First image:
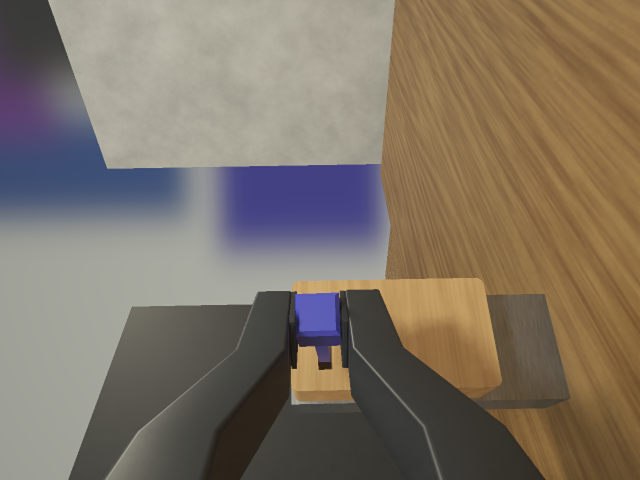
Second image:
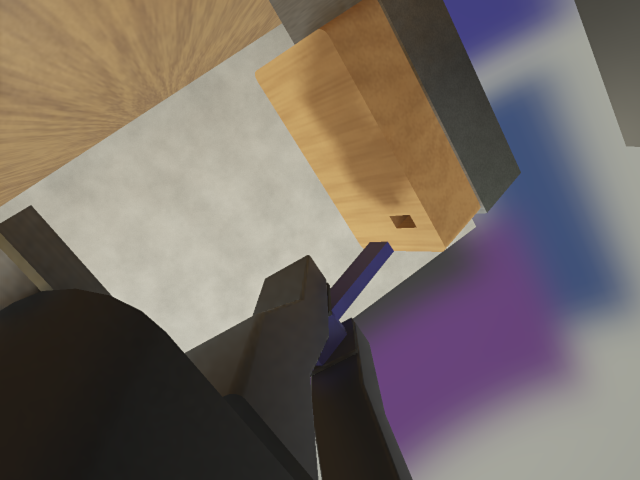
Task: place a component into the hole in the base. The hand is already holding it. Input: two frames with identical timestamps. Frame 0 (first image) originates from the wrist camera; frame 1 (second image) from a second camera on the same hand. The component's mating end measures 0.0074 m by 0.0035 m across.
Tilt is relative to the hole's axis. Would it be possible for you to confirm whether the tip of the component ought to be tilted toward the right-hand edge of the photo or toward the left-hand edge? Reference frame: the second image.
It ought to be tilted toward the right-hand edge.

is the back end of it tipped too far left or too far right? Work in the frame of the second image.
right

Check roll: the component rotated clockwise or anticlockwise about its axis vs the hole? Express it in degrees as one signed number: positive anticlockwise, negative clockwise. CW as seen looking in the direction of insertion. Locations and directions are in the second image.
0

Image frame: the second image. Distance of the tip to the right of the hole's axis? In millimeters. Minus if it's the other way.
+1

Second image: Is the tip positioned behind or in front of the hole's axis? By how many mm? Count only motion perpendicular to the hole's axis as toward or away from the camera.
in front, 1 mm
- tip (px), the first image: (324,349)
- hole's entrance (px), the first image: (325,356)
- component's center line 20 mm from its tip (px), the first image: (321,332)
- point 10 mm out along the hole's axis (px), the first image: (325,348)
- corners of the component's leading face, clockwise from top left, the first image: (318,337), (330,337), (330,361), (319,362)
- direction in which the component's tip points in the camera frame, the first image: [0.05, 0.43, 0.90]
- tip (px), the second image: (381,246)
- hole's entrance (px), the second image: (402,221)
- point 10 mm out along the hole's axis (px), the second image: (382,243)
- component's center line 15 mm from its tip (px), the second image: (350,284)
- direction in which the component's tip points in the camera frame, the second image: [0.60, -0.66, 0.45]
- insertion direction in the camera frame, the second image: [0.65, -0.62, 0.44]
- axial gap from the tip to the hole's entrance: 11 mm
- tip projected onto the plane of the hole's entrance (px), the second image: (404,222)
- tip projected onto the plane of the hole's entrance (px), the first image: (324,358)

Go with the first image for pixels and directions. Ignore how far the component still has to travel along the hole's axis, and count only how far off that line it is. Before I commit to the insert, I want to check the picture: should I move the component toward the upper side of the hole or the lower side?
Move it toward the upper side in the picture.

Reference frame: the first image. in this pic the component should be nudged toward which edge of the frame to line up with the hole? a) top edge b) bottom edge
a
